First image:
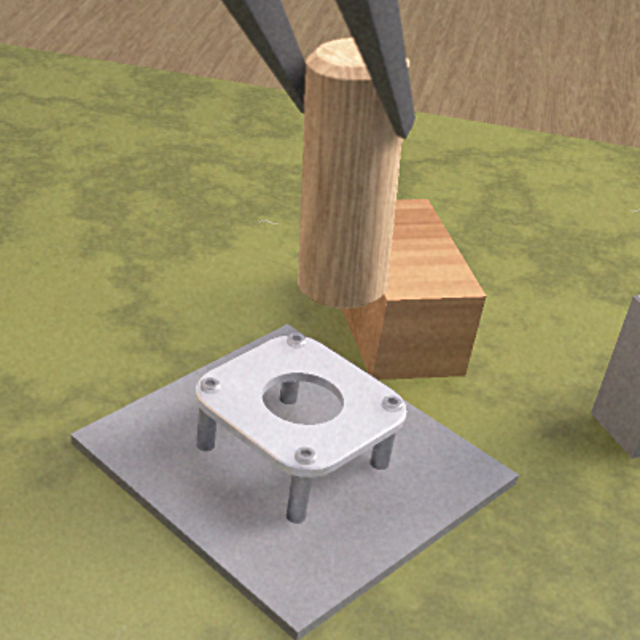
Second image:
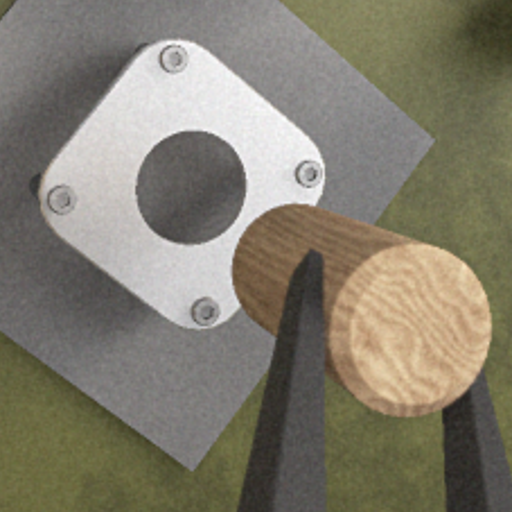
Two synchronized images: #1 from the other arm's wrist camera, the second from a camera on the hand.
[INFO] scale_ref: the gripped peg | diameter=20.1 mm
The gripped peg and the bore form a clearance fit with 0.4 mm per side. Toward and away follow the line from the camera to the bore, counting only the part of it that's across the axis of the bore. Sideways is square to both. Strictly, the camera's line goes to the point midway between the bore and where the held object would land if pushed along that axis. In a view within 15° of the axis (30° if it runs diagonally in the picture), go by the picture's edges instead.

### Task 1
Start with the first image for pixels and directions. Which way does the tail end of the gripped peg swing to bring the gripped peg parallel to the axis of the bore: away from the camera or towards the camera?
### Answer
Towards

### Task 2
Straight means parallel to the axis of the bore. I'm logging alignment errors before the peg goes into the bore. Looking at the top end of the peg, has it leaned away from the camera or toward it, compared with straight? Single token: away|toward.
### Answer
away

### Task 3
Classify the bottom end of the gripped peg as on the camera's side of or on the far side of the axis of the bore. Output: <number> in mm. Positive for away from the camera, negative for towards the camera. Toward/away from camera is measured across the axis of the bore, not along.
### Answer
-8
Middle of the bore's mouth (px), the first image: (302, 398)
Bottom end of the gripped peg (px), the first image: (342, 289)
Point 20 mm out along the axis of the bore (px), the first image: (312, 334)
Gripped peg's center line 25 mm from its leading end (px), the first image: (348, 189)
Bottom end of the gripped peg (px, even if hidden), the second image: (291, 267)
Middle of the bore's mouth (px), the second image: (192, 187)
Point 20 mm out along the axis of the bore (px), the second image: (224, 201)
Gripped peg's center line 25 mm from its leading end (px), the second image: (340, 292)
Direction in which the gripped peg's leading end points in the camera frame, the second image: [-0.27, 0.01, 0.96]
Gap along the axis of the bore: 39 mm
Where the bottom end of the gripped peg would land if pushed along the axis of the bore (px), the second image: (218, 229)
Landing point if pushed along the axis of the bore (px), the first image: (320, 420)

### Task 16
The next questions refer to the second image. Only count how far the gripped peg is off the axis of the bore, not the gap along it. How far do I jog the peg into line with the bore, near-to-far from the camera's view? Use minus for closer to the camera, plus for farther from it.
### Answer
-8 mm

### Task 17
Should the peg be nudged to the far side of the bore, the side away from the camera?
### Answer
No
